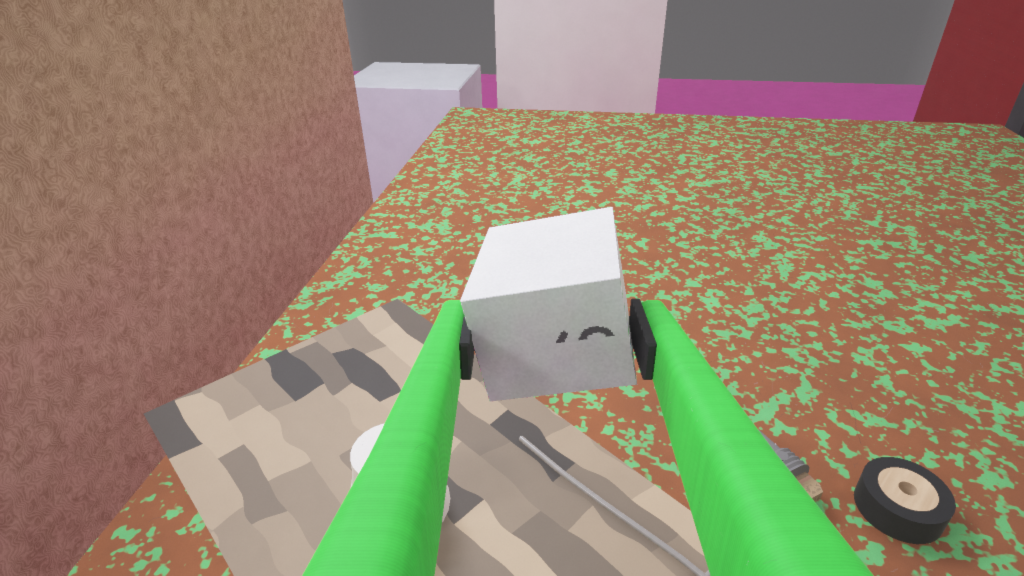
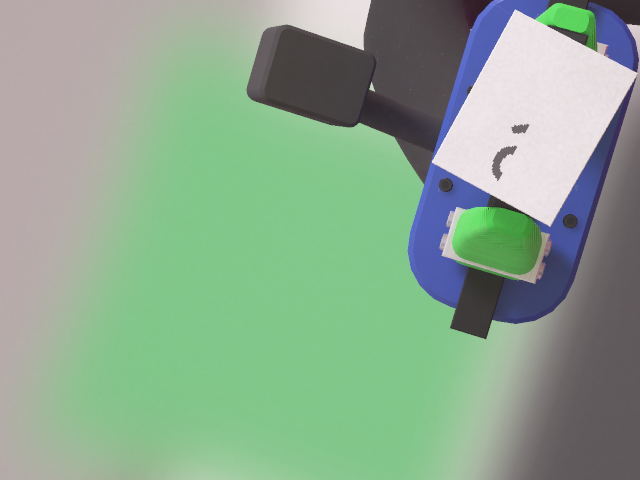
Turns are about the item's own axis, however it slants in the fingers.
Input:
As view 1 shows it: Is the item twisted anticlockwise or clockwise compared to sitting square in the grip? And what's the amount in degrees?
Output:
12.3° anticlockwise

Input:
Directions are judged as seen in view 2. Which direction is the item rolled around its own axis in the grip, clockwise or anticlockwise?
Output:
Clockwise

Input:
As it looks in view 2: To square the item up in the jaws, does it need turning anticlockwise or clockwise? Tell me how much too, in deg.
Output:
12.3° anticlockwise

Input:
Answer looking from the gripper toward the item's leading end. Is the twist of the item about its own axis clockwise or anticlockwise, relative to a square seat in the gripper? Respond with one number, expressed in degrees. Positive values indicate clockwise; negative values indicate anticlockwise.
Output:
-12.3
